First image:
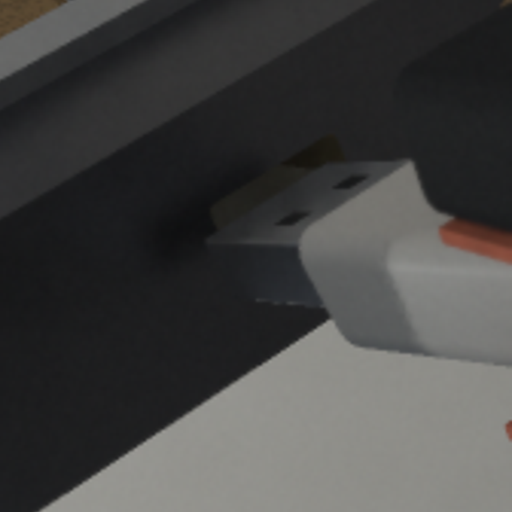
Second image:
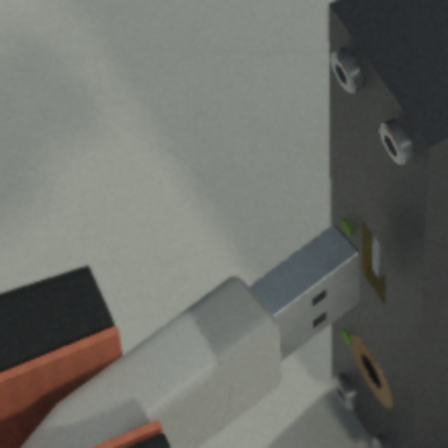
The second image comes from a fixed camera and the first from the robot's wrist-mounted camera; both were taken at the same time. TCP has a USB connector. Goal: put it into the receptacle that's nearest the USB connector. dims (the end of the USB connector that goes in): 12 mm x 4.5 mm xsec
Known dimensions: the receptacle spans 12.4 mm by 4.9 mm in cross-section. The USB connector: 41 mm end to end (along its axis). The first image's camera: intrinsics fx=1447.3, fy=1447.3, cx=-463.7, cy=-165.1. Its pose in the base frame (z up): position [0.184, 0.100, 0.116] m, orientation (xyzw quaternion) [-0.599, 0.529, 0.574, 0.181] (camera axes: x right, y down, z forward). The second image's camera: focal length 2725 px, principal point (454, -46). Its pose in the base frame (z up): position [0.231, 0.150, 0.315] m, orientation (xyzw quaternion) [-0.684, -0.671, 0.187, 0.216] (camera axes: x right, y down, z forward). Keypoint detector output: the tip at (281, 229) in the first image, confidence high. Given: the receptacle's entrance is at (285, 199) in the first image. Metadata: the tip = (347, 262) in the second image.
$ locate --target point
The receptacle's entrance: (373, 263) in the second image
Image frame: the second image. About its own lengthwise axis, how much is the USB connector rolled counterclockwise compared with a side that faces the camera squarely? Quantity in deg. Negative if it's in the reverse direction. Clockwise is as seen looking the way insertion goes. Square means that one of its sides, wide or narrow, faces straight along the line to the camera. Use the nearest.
21
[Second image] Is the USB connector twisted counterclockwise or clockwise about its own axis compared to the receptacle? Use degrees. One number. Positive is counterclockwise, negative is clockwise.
0
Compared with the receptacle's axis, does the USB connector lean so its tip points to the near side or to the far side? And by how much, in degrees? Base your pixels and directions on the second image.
3° to the far side
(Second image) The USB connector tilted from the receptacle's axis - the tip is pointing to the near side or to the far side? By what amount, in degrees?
3° to the far side
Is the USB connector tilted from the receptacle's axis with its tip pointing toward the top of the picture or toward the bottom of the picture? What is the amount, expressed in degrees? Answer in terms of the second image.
8° up
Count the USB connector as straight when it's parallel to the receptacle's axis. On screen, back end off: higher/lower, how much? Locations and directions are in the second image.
Lower, 8°
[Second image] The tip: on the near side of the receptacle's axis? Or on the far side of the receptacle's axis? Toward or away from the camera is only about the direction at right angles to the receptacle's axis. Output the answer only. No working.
Near side
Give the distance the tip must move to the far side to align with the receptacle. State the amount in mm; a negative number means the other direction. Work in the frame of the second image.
4
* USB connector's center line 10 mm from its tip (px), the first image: (389, 232)
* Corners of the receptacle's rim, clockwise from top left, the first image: (207, 207), (333, 130), (359, 191), (235, 270)
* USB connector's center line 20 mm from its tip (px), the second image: (199, 374)
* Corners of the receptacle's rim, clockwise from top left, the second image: (362, 219), (386, 254), (385, 306), (361, 271)
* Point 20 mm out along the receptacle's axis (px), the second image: (212, 351)
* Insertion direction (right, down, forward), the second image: [0.85, -0.43, 0.32]
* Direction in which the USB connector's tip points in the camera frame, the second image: [0.76, -0.53, 0.38]
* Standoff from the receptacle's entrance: 3 mm
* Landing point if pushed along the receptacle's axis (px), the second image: (374, 248)
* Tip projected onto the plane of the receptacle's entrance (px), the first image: (245, 222)
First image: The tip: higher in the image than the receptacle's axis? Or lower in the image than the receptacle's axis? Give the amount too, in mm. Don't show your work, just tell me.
2 mm lower
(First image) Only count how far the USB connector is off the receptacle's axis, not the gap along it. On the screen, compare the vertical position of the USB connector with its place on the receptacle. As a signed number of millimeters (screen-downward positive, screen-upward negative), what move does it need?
-2 mm
